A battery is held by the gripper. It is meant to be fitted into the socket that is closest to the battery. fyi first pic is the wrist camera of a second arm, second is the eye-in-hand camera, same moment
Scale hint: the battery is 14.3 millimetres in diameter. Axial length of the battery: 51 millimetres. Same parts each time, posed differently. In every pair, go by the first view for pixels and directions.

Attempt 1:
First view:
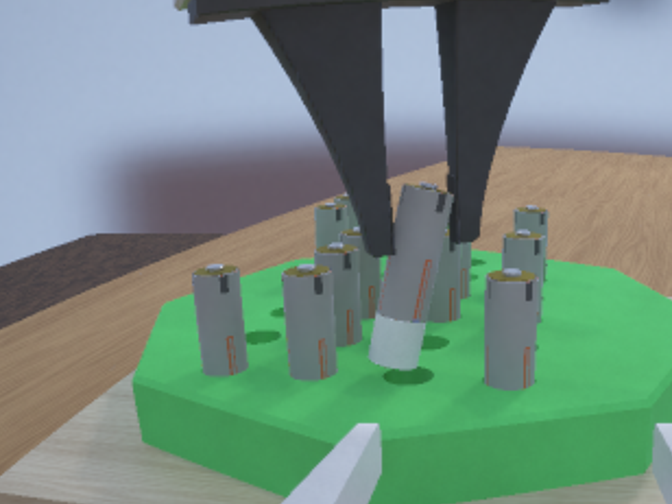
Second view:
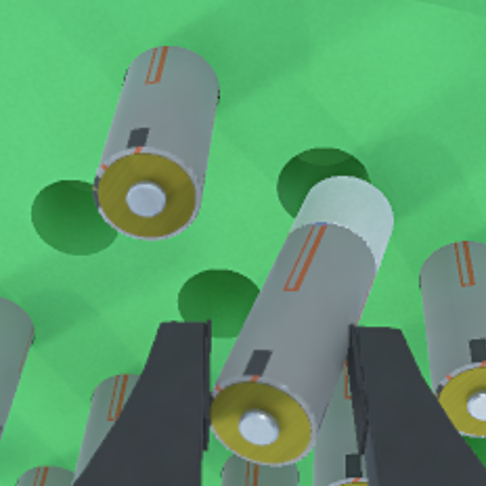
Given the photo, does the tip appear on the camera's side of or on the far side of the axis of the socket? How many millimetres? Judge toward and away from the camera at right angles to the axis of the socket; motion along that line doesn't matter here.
Far side, 0.8 mm
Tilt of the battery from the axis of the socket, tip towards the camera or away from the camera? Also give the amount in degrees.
Towards, 5°
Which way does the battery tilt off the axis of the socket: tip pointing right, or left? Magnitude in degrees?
Left, 13°
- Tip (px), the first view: [392, 362]

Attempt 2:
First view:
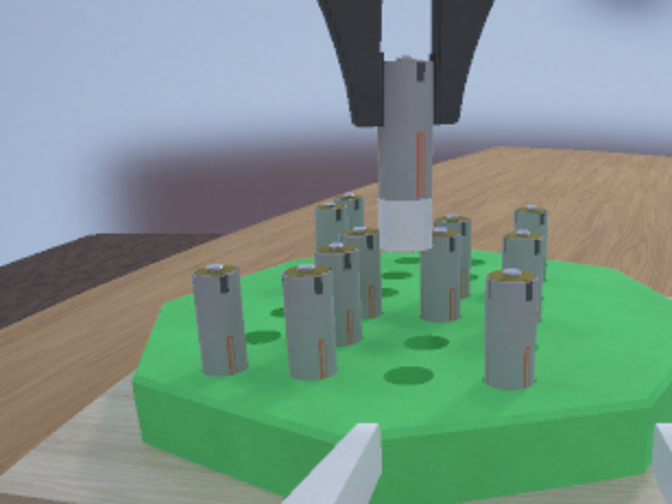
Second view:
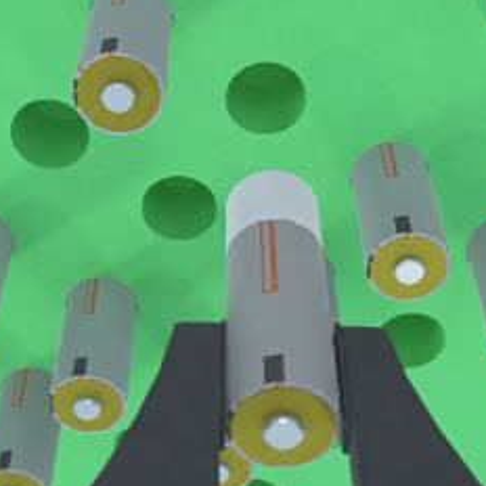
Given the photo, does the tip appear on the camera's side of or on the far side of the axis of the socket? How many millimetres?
0.0 mm
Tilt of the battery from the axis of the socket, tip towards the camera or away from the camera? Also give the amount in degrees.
0°
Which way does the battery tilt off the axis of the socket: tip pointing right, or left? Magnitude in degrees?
0°
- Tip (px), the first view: [406, 248]
